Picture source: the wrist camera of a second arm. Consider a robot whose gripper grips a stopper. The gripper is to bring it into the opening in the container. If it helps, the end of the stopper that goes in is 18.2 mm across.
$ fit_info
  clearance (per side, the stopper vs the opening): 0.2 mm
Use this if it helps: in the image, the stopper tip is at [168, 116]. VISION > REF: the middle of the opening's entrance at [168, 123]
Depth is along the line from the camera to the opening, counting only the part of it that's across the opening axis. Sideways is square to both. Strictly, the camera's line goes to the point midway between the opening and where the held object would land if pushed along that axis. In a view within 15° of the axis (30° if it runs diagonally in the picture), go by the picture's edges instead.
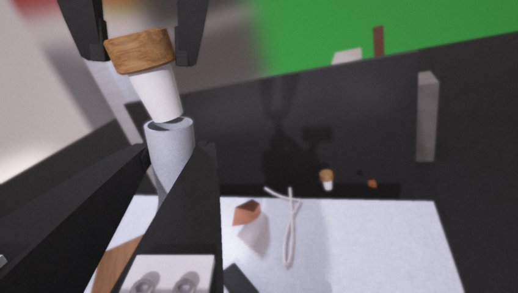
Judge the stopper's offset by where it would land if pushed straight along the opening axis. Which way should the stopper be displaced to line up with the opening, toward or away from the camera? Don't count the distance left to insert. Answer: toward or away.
toward
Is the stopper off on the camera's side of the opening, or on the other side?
the other side
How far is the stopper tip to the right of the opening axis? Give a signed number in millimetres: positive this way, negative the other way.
0.4
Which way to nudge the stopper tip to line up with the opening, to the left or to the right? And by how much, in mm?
0.4 mm left
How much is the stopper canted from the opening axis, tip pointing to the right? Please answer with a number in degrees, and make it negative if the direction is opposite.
12
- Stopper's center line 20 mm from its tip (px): [151, 75]
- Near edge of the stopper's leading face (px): [169, 120]
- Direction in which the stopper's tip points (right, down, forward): [0.21, 0.86, 0.47]
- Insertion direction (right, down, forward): [0.00, 0.90, 0.43]
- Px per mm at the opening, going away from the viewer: 0.7
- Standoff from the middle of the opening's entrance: 1.7 mm
